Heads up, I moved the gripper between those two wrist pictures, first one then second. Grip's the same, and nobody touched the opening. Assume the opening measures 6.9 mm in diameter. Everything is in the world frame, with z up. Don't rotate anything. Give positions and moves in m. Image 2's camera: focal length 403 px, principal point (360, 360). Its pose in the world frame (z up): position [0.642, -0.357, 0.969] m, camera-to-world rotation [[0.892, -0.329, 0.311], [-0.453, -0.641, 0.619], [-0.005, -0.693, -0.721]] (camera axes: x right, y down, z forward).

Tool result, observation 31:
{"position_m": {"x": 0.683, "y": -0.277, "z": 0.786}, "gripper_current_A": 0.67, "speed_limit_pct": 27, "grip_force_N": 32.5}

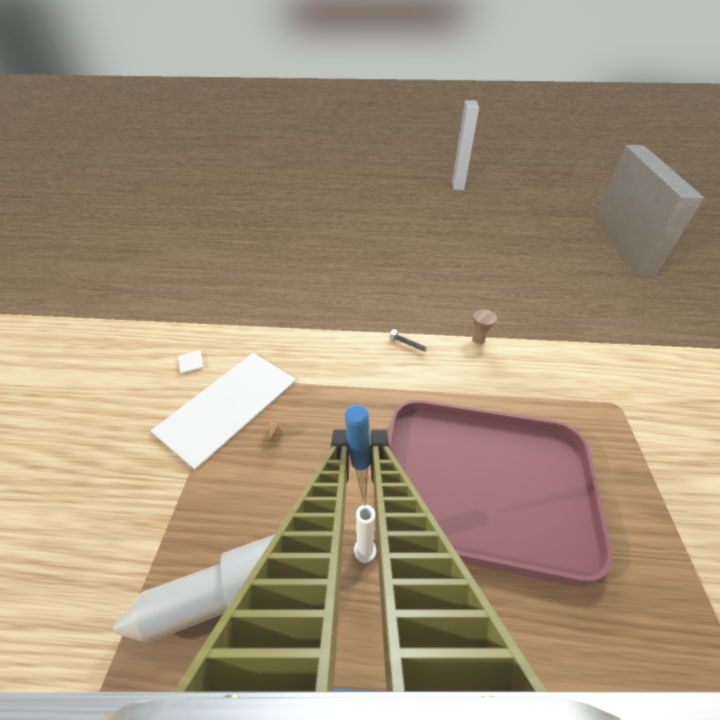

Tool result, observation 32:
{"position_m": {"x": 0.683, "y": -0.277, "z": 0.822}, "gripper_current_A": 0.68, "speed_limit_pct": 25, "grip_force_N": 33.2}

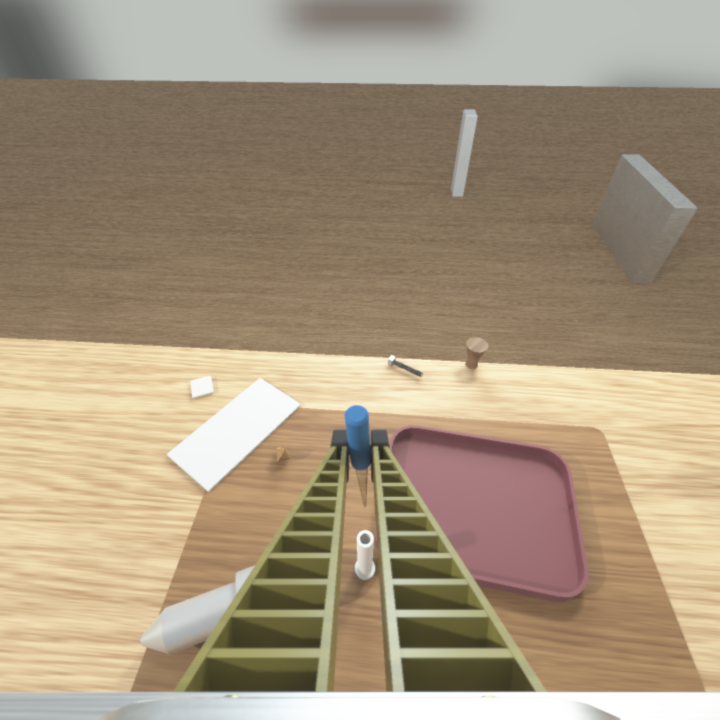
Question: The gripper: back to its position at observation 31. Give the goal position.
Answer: {"x": 0.683, "y": -0.277, "z": 0.786}

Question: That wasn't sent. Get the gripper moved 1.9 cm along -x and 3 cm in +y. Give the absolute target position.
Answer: {"x": 0.664, "y": -0.247, "z": 0.822}
